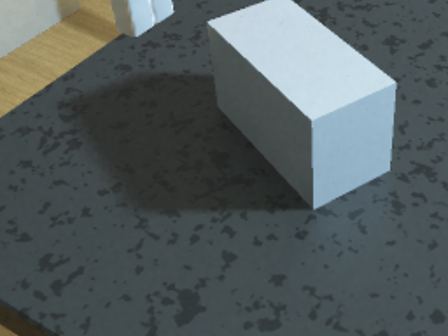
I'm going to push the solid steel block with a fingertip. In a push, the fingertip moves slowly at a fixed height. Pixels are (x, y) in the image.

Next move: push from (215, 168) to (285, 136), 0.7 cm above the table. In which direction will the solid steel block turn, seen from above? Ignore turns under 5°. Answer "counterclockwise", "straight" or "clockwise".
straight

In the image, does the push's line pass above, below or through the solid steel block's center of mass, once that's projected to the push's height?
Through it

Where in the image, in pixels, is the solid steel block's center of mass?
(298, 95)

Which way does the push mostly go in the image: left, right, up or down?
right
